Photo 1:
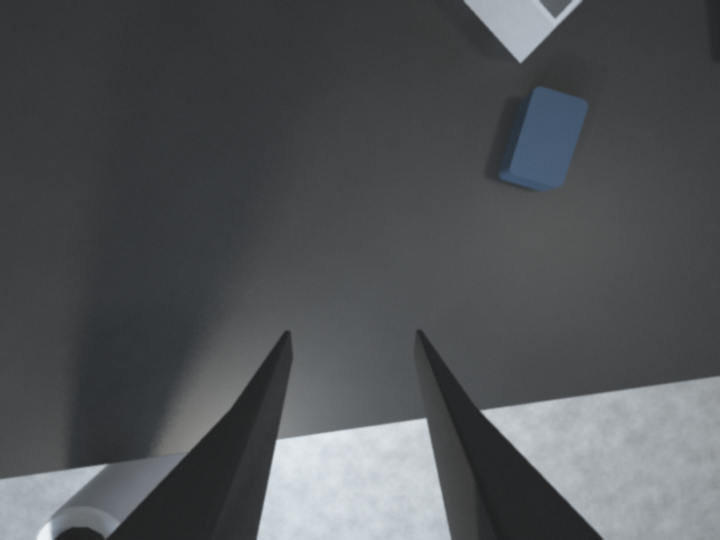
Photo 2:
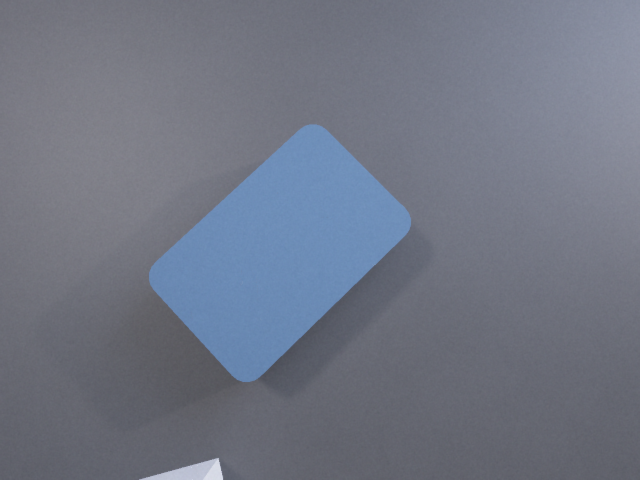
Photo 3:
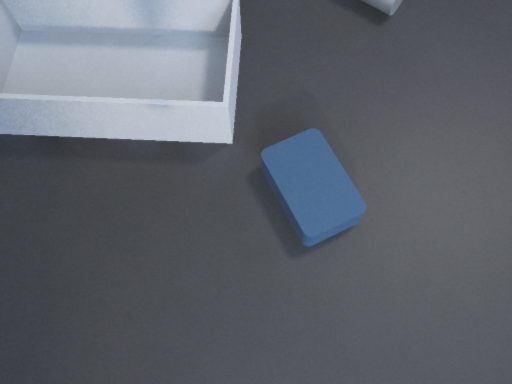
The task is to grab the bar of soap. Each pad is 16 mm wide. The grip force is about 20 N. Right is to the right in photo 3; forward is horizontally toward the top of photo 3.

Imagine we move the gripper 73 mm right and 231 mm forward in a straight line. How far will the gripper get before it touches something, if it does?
All the way
